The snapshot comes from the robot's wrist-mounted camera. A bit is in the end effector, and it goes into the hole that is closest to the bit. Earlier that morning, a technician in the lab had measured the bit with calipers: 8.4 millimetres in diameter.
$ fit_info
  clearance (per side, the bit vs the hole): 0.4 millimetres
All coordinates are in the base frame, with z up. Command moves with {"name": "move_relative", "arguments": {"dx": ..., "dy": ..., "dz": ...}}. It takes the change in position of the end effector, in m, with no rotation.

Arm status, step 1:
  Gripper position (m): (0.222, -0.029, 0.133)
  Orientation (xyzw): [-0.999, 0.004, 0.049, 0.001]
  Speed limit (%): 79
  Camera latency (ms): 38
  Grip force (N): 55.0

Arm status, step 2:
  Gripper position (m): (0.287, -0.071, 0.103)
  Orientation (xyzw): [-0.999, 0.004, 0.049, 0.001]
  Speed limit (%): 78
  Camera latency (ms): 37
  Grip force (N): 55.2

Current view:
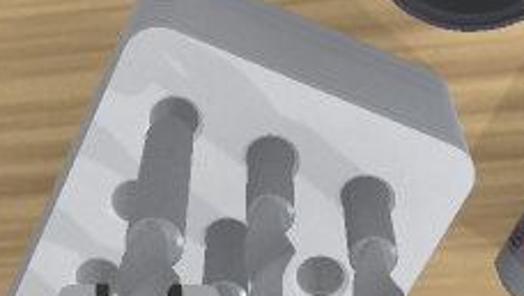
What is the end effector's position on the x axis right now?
0.287 m
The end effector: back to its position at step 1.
{"name": "move_relative", "arguments": {"dx": -0.065, "dy": 0.042, "dz": 0.030}}
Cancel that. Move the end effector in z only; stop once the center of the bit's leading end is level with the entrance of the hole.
{"name": "move_relative", "arguments": {"dx": 0.000, "dy": 0.000, "dz": -0.010}}
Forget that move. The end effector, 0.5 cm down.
{"name": "move_relative", "arguments": {"dx": 0.000, "dy": 0.000, "dz": -0.005}}
